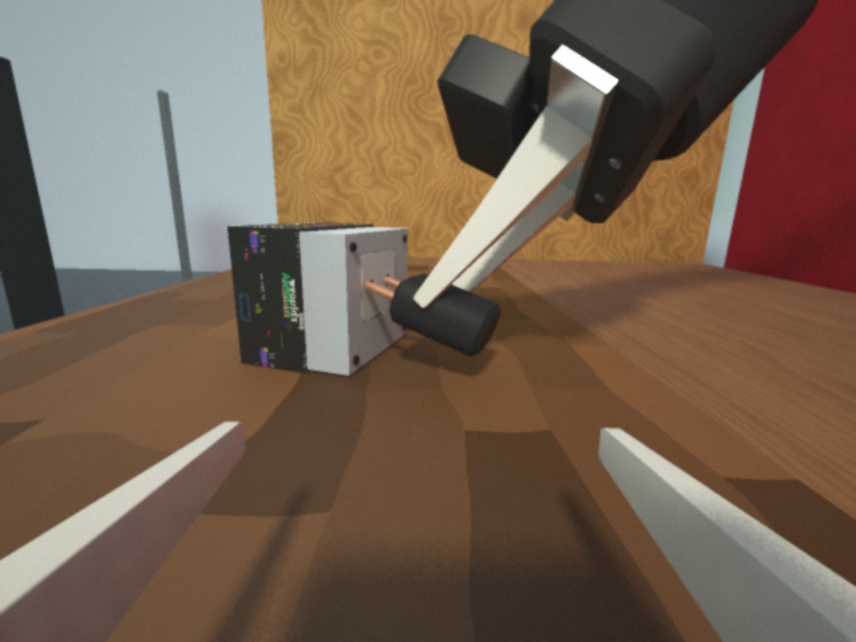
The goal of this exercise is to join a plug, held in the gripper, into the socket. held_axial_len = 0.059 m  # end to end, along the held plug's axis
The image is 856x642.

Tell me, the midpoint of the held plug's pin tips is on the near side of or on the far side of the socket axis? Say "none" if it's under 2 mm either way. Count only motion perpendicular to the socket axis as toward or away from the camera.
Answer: Near side

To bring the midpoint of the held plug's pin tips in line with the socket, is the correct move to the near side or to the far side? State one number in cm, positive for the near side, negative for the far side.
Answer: -0.72

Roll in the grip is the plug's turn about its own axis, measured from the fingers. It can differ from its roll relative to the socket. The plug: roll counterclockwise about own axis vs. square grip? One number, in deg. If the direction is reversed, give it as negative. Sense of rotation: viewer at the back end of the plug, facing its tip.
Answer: +20

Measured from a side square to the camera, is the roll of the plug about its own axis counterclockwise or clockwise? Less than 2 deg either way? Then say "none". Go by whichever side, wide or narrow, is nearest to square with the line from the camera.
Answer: Counterclockwise
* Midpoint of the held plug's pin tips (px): (375,282)
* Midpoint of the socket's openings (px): (379,283)
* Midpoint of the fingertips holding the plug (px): (428,309)
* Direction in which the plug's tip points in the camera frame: [-0.89, -0.39, 0.25]
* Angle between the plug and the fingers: 71 deg
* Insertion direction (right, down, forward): [-0.95, -0.10, 0.30]
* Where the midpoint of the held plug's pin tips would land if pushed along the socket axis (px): (373,281)
